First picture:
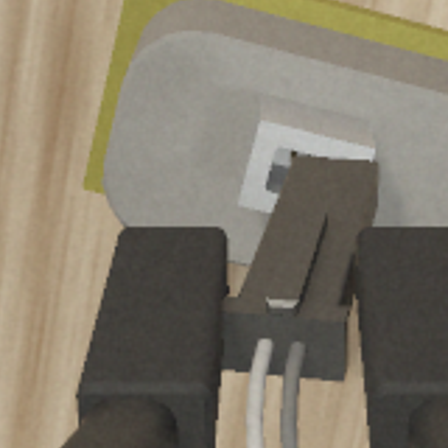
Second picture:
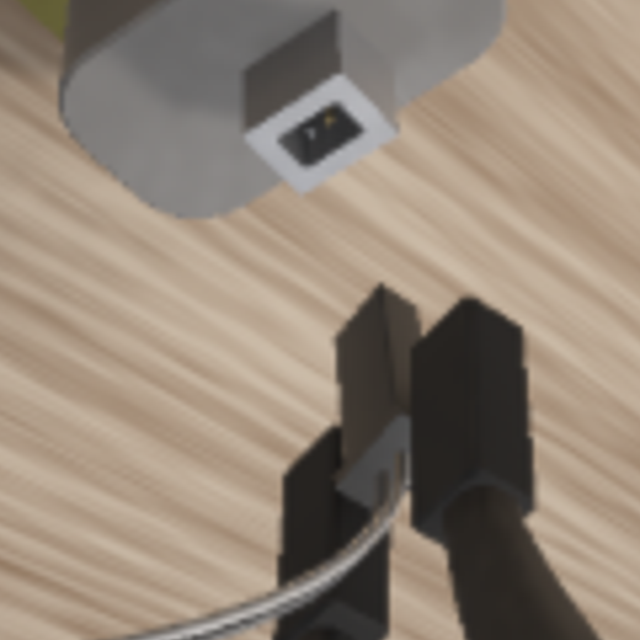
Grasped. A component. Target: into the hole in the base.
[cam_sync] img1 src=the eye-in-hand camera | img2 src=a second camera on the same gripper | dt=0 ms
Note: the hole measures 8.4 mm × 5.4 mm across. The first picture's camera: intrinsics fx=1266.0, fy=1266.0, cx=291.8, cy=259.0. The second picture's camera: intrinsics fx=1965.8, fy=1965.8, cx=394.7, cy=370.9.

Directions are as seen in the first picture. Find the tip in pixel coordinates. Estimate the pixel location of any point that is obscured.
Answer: (336, 180)
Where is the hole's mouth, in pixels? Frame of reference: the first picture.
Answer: (306, 177)
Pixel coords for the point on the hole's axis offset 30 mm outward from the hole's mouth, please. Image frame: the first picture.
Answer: (318, 284)
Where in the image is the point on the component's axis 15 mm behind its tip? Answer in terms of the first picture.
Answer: (309, 263)
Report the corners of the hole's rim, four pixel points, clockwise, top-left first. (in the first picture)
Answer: (276, 146), (348, 164), (335, 208), (263, 190)
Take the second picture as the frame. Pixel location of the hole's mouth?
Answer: (321, 135)
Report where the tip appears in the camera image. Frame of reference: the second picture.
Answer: (375, 322)
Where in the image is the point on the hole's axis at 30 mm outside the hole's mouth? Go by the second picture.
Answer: (331, 328)
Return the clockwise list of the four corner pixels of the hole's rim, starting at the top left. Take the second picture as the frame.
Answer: (274, 139), (337, 99), (367, 131), (305, 170)
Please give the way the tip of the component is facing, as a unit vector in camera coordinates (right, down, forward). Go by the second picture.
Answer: [-0.06, -0.49, 0.87]
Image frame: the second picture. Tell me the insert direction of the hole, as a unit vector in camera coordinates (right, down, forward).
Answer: [-0.06, -0.70, 0.71]
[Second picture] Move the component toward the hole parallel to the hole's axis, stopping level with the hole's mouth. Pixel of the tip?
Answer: (364, 178)
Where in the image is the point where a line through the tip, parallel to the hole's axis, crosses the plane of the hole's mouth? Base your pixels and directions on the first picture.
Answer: (323, 113)
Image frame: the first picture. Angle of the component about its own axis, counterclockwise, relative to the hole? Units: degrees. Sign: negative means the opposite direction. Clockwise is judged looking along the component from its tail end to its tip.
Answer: +15.3
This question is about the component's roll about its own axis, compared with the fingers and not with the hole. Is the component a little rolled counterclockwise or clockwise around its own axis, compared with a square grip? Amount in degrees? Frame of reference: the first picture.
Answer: 0.8 degrees counterclockwise
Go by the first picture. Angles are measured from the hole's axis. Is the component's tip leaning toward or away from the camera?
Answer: It's leaning toward the camera.
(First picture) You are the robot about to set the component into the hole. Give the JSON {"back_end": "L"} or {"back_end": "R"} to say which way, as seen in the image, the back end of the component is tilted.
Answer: {"back_end": "L"}
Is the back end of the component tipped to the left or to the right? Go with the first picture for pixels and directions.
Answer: left
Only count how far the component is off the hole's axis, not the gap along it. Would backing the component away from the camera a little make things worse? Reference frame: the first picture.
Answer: No
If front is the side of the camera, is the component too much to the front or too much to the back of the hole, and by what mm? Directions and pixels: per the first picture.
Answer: Too much to the front, 7.0 mm.
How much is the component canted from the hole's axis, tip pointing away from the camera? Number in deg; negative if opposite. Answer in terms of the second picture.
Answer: +15.0
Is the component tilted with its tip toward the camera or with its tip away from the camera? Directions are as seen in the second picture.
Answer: It's tilted 15.0° with its tip away from the camera.
